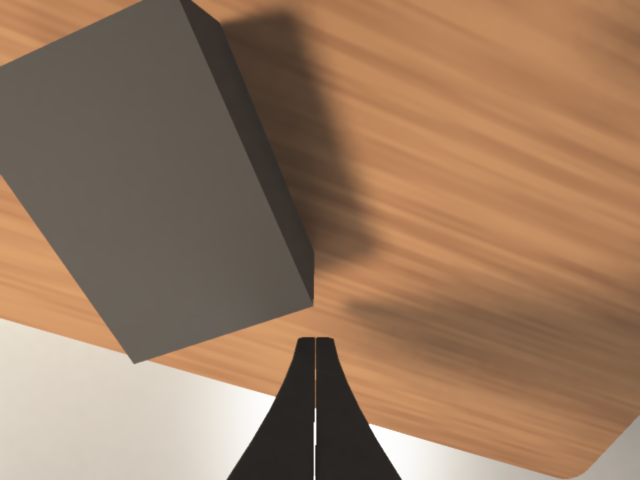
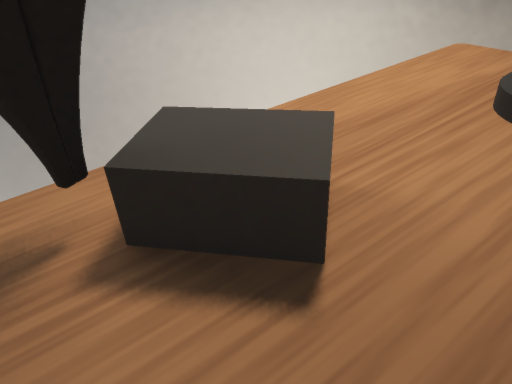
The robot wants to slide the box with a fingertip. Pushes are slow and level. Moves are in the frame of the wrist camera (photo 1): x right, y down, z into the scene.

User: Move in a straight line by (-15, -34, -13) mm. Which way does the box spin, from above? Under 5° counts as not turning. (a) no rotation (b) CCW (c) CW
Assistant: b

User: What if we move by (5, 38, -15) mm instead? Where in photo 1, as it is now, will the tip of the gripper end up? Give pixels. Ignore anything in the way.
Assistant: (331, 472)

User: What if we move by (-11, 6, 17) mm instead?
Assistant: (289, 343)
